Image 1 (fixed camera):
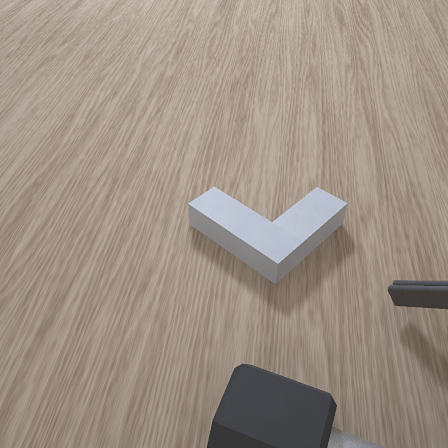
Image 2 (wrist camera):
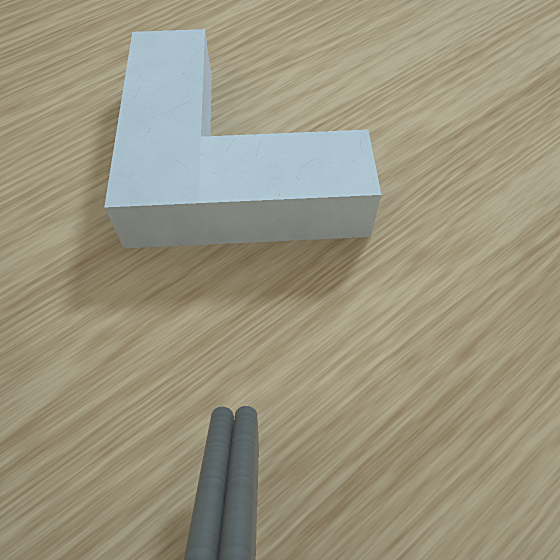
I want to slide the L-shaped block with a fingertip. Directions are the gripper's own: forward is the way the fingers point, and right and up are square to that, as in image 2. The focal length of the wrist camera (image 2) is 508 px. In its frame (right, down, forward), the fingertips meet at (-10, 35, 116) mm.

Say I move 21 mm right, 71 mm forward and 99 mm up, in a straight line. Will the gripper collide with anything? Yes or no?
No

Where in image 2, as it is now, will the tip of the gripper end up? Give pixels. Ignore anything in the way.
(302, 6)

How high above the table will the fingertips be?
43 mm

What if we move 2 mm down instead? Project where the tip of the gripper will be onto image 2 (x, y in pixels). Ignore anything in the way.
(235, 440)
